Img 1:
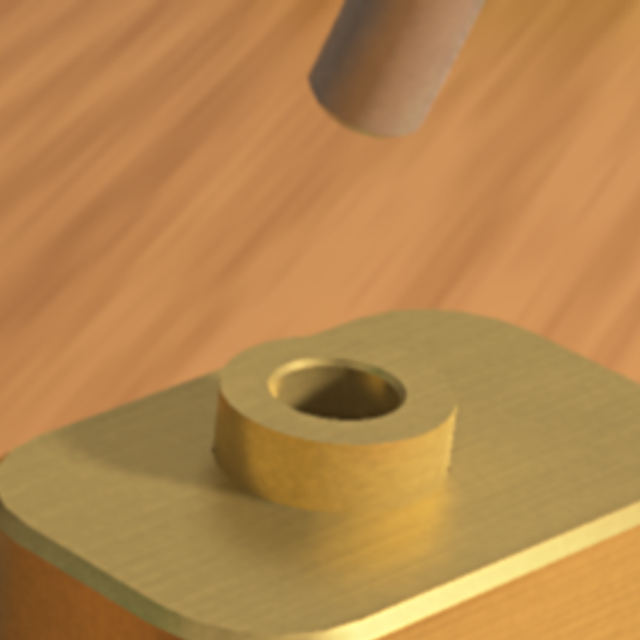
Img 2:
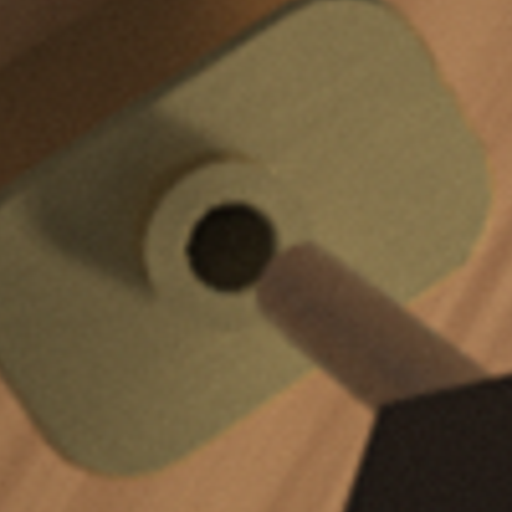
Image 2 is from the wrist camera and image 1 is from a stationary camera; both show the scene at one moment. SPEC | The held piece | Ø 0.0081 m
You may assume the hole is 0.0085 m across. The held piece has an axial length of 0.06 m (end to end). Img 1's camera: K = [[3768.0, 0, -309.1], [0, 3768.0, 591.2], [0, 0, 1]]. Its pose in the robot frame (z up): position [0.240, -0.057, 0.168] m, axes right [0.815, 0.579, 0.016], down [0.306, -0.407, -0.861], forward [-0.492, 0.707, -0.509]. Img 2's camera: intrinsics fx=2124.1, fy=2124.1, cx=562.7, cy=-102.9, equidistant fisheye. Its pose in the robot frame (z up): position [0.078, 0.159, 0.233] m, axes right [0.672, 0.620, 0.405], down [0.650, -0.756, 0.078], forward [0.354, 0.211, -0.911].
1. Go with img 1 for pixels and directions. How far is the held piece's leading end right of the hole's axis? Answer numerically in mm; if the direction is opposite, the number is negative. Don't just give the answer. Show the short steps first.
Tip at (360, 108), hole at (337, 388)
Gap along the axis ≈ 19.9 mm
Pushed straight in, it lands at (329, 376)
Its miss has a component of 9.3 px left
Scale that way ≈ 14.8 px/mm
Offset = 9.3 / 14.8 = 0.6 mm
Answer: -0.6

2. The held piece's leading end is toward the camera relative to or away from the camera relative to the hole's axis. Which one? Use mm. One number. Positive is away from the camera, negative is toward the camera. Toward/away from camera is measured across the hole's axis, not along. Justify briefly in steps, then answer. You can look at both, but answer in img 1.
Img 1: tip at (360, 108), hole at (337, 388)
Img 2: tip at (293, 282), hole at (231, 248)
Let g be the gap along the axis, d the offset away from img 1's camera, and s the offset to the right in img 1
s ≈ -0.6 mm
In img 1 it looks 18.5 mm out along the axis: 0.89 g + 0.45 d = 18.5
In img 2 it looks -1.3 mm across the axis (down is positive): -0.9 d - 0.45 s = -1.3
Solving: g = 19.9 mm, d = 1.7 mm
Answer: 1.7

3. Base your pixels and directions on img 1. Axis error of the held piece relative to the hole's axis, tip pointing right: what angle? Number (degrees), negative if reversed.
-17

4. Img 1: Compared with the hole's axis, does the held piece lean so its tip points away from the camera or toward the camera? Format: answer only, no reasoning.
away
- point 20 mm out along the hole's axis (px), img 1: (369, 117)
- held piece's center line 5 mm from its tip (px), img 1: (390, 47)
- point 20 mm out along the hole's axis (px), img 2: (294, 304)
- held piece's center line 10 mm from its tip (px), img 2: (357, 334)
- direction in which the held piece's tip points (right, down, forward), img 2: [-0.60, -0.28, 0.75]
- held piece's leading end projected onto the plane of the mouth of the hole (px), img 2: (230, 228)
